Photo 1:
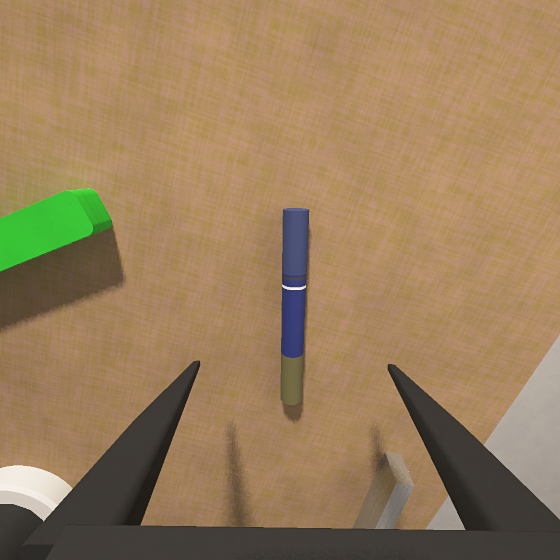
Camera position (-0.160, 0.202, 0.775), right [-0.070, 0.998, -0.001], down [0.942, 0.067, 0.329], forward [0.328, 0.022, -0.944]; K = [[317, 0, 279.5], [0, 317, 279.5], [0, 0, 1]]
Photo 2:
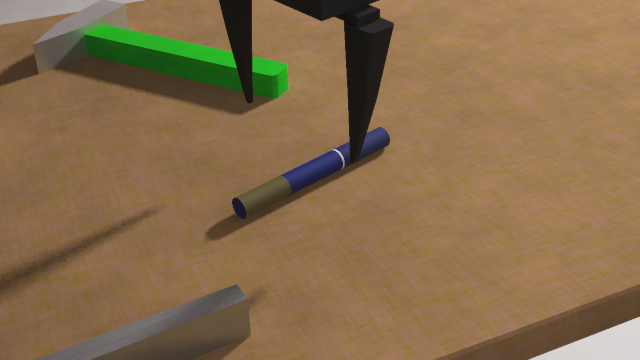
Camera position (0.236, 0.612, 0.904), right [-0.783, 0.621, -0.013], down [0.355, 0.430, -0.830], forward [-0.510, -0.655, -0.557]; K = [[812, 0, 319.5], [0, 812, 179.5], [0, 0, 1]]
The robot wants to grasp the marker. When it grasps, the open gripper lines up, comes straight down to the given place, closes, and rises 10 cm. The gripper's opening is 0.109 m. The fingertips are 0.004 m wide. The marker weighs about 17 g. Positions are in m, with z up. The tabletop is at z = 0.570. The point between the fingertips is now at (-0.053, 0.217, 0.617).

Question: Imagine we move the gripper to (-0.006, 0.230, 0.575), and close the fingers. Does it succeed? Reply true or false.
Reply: true
